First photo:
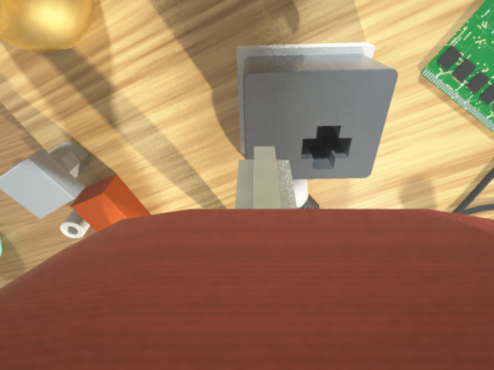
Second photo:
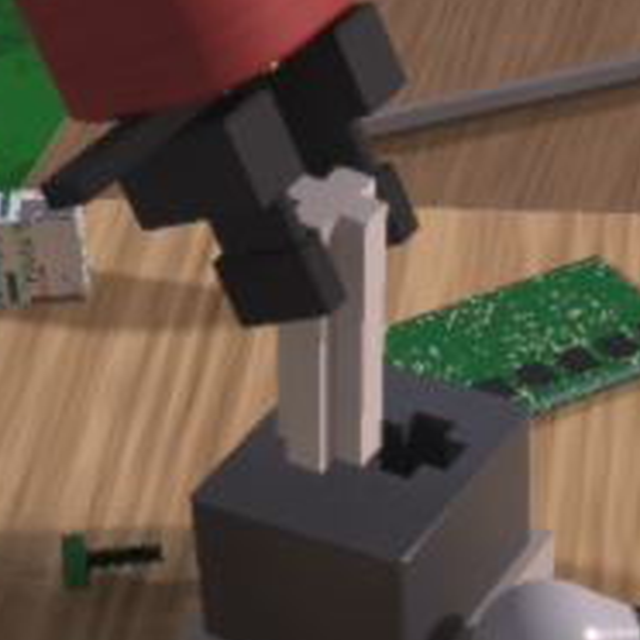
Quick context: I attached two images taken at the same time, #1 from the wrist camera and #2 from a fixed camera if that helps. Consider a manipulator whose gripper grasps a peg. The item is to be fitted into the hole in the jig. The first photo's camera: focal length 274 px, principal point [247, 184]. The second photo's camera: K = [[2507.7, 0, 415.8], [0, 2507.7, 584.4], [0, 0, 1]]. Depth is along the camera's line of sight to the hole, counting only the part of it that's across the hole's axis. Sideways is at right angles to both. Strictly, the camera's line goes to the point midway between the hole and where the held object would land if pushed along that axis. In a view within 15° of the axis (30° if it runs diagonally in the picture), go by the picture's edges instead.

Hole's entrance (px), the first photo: [325, 148]
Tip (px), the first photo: [263, 167]
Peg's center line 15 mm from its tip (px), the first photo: [264, 188]
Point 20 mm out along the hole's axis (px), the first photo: [336, 168]
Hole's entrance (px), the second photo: [412, 444]
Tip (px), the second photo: [328, 440]
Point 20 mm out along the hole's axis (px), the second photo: [409, 376]
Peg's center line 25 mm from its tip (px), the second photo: [329, 352]
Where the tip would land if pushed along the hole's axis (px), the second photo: [333, 519]
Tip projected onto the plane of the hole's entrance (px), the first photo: [261, 145]

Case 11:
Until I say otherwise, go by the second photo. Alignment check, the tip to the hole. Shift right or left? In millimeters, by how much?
19.4 mm right

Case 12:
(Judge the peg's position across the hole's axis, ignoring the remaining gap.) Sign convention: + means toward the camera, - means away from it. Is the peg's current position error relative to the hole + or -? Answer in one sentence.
The error is +.

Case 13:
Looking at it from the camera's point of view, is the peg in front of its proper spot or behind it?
front

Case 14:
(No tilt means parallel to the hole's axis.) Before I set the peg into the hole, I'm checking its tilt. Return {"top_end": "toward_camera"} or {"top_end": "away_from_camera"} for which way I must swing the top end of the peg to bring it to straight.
{"top_end": "away_from_camera"}

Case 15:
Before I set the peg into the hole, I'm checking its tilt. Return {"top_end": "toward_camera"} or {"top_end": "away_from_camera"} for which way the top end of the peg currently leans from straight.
{"top_end": "toward_camera"}

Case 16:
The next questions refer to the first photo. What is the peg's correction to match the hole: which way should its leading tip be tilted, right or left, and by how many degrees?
Left, 3 degrees
